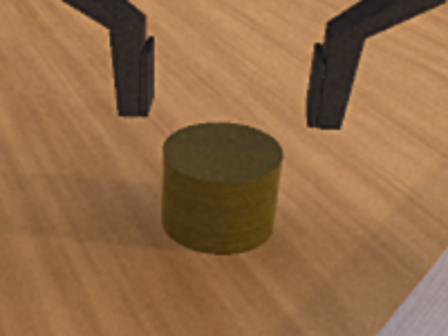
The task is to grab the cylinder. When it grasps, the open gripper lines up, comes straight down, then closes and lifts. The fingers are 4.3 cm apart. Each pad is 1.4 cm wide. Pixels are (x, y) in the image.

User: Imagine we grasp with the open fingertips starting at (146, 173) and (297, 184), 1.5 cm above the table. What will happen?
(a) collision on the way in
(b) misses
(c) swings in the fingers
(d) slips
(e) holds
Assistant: e
